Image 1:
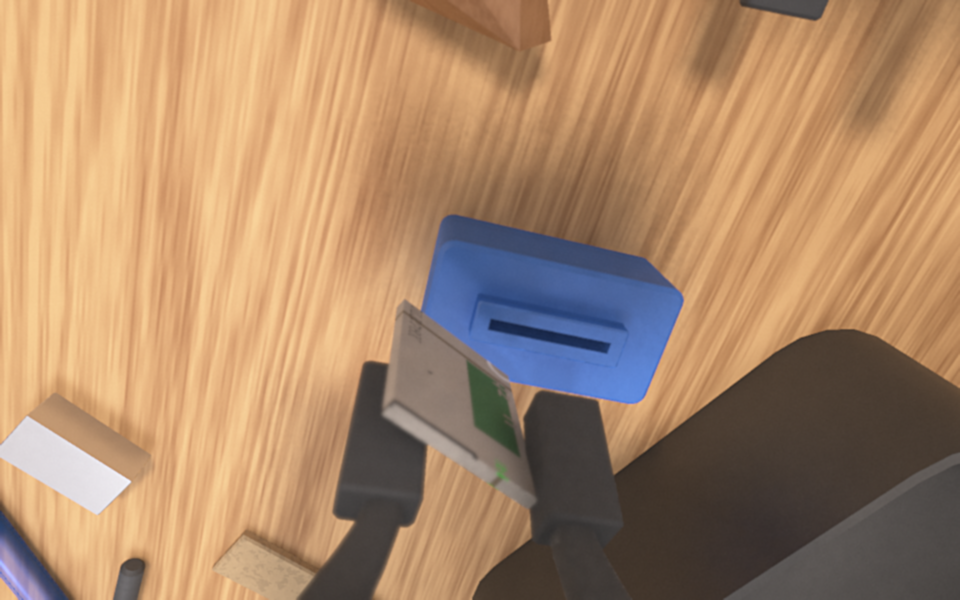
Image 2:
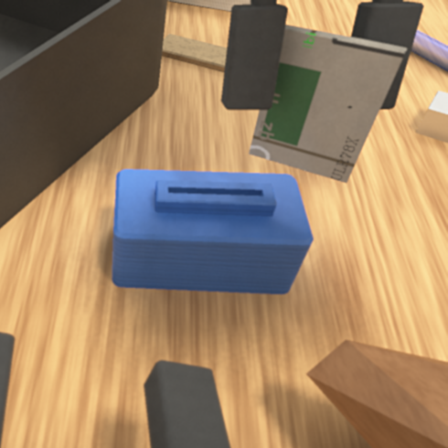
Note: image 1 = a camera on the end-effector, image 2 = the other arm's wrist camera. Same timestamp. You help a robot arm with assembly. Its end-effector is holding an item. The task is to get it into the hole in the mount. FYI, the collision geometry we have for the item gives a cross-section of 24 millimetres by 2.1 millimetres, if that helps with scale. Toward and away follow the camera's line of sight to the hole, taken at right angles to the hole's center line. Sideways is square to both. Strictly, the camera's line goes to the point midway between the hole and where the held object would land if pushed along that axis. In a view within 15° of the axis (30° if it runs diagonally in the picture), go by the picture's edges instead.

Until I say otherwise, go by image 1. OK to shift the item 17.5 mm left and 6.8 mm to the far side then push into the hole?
No. That move goes the wrong way. Twist the item 28° counterclockwise, as seen from its tail end. Move the item 17.5 mm right and 6.8 mm to the far side. Then slide it straight in.
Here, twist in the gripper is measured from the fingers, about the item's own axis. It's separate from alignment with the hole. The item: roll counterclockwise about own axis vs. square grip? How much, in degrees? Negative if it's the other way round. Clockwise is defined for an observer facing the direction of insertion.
-28
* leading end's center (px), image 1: (454, 342)
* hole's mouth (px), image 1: (550, 336)
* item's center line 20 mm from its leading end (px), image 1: (459, 406)
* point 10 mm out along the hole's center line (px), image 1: (559, 361)
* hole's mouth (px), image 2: (215, 191)
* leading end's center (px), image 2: (297, 166)
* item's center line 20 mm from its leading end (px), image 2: (322, 92)
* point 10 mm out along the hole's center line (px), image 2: (222, 160)
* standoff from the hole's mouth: 7.7 mm
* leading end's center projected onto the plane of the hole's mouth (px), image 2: (288, 190)
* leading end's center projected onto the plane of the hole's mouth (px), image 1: (454, 323)
